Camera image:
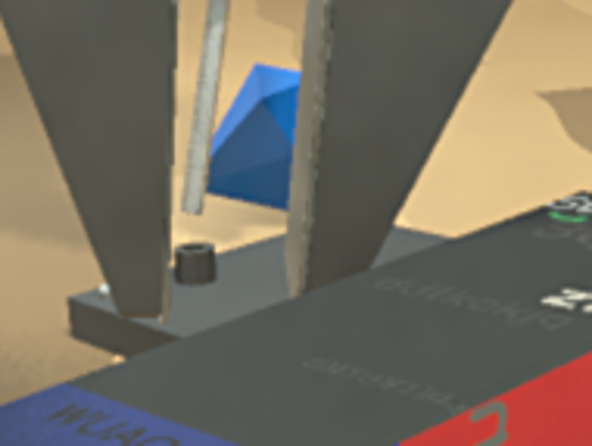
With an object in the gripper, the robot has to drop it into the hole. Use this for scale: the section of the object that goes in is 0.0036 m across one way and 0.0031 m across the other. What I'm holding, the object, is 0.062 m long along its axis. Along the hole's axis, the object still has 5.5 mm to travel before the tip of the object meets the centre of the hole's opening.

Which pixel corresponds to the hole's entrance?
(193, 247)
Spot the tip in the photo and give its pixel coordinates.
(191, 213)
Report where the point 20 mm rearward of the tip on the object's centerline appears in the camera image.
(208, 85)
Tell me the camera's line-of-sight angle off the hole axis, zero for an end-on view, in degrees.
74
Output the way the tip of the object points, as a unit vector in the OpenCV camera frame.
[-0.13, 0.99, 0.12]
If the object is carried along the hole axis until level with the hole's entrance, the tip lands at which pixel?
(193, 247)
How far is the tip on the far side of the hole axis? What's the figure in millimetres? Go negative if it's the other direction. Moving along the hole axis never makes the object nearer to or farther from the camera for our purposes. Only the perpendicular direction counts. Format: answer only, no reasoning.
0.1
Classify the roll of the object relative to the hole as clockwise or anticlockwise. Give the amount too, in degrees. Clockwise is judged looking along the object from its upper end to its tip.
Hard to tell from this view: probably between 14° clockwise and 49° anticlockwise. A closer look or another angle would help.
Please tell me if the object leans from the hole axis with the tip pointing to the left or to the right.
left
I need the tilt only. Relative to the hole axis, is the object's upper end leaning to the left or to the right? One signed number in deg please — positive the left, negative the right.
-12
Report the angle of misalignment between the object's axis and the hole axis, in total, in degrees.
15
